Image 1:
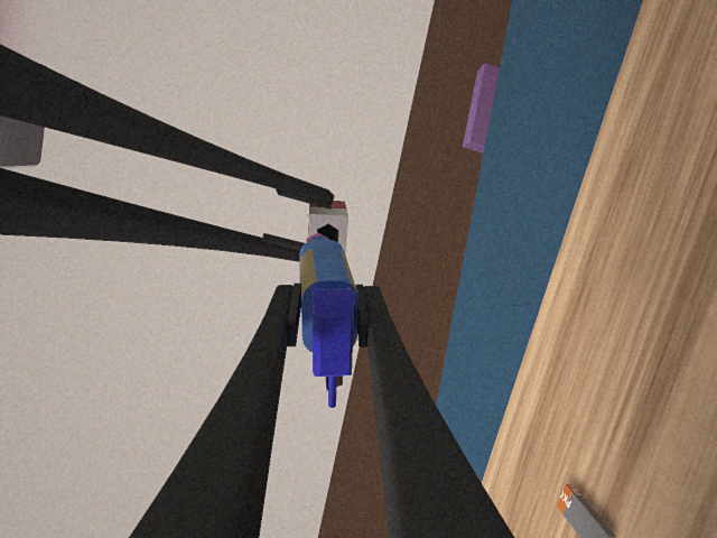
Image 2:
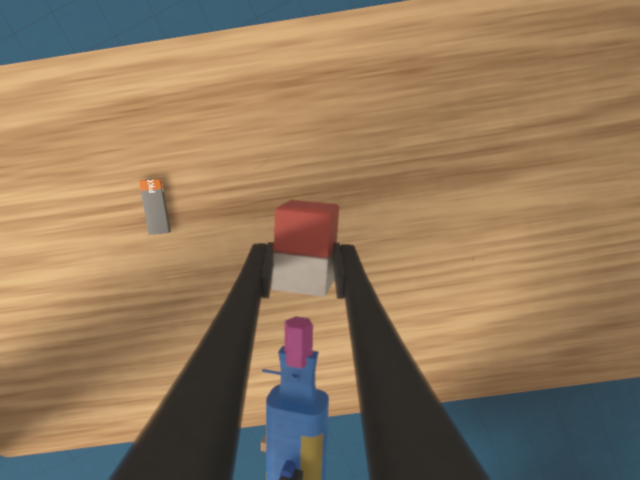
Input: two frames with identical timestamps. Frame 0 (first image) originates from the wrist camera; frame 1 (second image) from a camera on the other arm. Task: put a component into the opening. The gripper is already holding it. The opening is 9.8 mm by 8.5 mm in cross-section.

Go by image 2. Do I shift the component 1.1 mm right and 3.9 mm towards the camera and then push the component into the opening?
Not yet. That move goes the wrong way. Roll the component 3 degrees clockwise, as seen from its rear end. Shift the component 1.1 mm right and 3.9 mm away from the camera. Then slide it straight in.
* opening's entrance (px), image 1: (327, 235)
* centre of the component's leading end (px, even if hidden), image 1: (317, 244)
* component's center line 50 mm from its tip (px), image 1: (326, 298)
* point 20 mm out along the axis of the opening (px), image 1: (329, 252)
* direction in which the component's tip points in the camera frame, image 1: [-0.13, -0.34, 0.93]
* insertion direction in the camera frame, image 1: [-0.09, -0.36, 0.93]
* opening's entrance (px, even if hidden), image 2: (304, 285)
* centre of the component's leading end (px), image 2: (298, 322)
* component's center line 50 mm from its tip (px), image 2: (296, 453)
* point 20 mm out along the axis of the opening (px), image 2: (301, 342)
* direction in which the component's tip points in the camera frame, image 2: [0.03, -0.96, -0.28]
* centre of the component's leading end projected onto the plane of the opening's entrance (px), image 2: (300, 289)
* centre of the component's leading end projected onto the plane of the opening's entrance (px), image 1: (317, 235)
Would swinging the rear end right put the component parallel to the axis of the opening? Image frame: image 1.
no
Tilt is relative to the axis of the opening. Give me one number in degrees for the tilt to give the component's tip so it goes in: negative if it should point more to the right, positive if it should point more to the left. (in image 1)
-2°
